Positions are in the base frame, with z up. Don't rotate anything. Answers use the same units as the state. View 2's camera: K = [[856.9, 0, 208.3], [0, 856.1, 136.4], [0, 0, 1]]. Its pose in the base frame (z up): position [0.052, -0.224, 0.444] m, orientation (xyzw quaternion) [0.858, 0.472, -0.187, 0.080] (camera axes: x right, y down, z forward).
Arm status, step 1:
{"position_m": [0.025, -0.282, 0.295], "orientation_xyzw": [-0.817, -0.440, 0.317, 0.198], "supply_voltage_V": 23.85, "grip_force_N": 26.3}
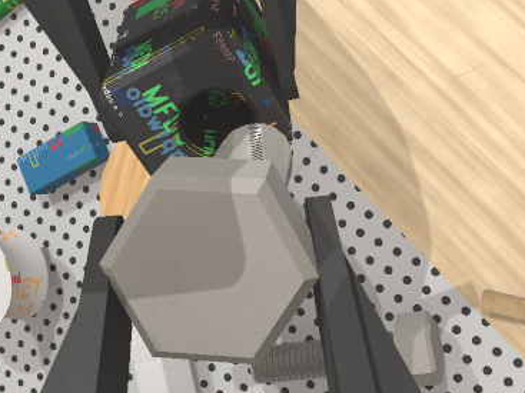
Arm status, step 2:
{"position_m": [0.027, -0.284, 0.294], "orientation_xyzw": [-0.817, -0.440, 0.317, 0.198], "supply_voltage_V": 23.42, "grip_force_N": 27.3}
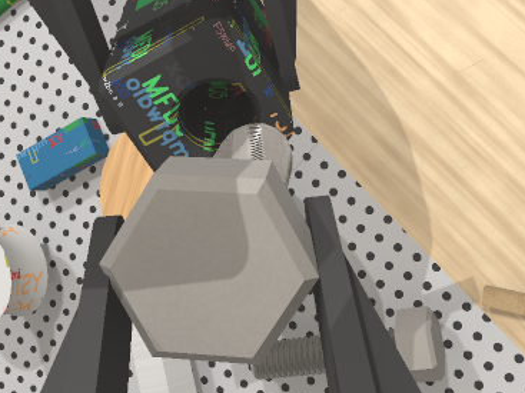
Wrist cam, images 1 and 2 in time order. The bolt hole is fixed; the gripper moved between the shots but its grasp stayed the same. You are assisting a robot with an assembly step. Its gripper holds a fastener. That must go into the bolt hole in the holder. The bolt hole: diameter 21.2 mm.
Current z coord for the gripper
0.294
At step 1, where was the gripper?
[0.025, -0.282, 0.295]
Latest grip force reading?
27.3 N
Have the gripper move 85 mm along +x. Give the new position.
[0.112, -0.284, 0.294]
